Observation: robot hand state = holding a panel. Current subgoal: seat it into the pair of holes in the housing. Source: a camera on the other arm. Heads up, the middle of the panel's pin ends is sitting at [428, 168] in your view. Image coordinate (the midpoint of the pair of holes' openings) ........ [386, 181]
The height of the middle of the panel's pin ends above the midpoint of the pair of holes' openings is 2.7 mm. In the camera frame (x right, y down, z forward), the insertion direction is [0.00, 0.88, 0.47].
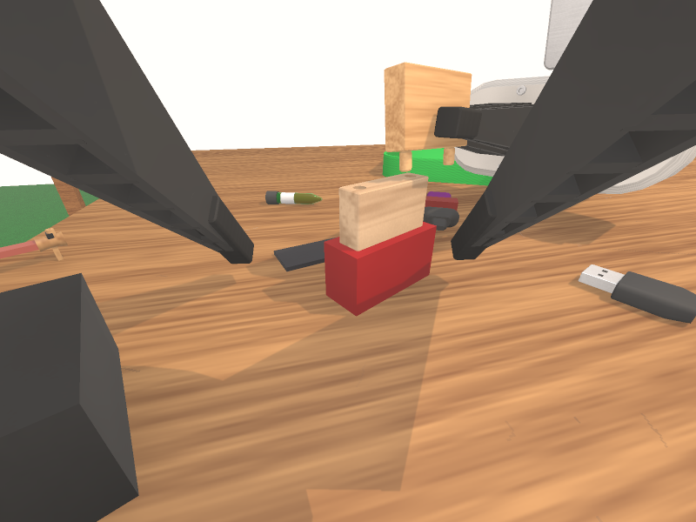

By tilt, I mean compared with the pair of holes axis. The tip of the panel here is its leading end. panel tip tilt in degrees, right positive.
5
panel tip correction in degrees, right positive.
-5
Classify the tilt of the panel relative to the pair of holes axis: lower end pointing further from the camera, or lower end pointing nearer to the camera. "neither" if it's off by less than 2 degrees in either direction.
Nearer
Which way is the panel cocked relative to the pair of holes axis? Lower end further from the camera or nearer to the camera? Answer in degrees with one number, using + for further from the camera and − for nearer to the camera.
-7
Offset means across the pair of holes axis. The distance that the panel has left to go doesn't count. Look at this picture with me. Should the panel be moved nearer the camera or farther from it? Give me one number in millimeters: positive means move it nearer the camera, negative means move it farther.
+14 mm
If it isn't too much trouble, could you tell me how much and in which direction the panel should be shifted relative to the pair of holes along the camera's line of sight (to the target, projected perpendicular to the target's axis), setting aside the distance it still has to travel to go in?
14 mm toward the camera
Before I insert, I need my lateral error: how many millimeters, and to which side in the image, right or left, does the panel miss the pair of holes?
15 mm, right
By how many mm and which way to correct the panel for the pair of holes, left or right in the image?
15 mm left
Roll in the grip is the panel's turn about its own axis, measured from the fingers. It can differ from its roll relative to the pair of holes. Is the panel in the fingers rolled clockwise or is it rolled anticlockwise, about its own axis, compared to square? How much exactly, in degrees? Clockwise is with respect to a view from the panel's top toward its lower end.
0 degrees
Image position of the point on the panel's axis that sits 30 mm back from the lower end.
[431, 78]
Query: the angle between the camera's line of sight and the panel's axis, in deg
86 degrees
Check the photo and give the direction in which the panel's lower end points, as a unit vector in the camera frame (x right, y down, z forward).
[0.07, 0.93, 0.35]
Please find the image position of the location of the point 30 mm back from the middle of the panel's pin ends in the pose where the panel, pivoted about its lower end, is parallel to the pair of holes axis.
[439, 77]
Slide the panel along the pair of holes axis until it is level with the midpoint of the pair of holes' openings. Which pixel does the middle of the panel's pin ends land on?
[427, 175]
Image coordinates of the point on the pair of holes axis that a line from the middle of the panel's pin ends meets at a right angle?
[387, 173]
